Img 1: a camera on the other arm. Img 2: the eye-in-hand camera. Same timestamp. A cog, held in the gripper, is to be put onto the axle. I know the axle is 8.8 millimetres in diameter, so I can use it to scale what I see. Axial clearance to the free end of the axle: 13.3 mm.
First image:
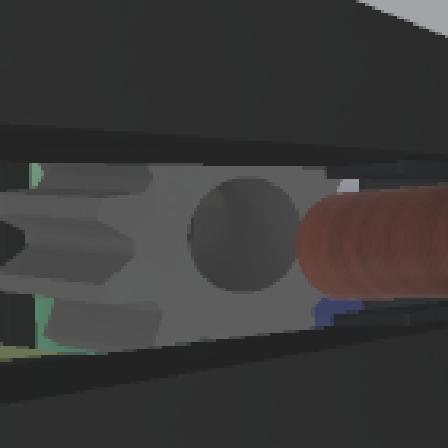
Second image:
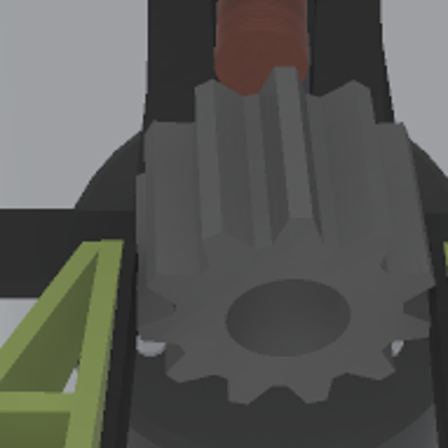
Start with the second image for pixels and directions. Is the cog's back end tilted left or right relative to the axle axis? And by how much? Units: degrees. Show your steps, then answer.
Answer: Leading end at (274, 169)
10 mm back along its center line: (282, 255)
If it were straight, that would be at (273, 256)
The difference has a component of 9.2 px right
At about 11.97 px/mm, that's 9.2 / 11.97 = 0.8 mm
Its back end leans asin(0.8 / 10) = 5° that way, so its leading end points left
So: 5° right
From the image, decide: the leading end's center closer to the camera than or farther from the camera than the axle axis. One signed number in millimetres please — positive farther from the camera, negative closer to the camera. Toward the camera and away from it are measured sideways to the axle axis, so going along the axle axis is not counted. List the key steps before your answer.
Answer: Leading end at (274, 169), axle at (261, 66)
Gap along the axis ≈ 13.3 mm
Pushed straight on, it lands at (275, 66)
Its miss has a component of 0.1 px farther from the camera
Scale that way ≈ 7.94 px/mm
Offset = 0.1 / 7.94 = 0.0 mm
So: 0.0
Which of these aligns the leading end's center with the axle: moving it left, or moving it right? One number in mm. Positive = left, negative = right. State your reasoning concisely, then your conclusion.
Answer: Leading end at (274, 169), axle at (261, 66)
Gap along the axis ≈ 13.3 mm
Pushed straight on, it lands at (275, 66)
Its miss has a component of 14.6 px right
Scale that way ≈ 10.66 px/mm
Offset = 14.6 / 10.66 = 1.4 mm
So: 1.4
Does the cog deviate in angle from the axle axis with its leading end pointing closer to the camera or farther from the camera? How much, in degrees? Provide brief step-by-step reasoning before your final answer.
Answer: If it were straight, the cog would be seen about 46° from end-on
It's seen about 46° from end-on
Its back end leans 46 - 46 = 0°
So: 0°
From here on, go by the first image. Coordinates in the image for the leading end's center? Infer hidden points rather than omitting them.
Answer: (247, 235)
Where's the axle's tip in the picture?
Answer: (346, 245)
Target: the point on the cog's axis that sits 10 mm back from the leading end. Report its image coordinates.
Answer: (180, 230)
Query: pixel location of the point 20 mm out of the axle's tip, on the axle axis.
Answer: (203, 253)
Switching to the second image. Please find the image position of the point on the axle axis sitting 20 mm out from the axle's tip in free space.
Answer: (257, 225)
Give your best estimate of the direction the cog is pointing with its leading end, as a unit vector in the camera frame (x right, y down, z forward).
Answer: [-0.07, -0.76, 0.65]
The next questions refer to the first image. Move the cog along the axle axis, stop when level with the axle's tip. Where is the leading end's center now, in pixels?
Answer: (345, 229)
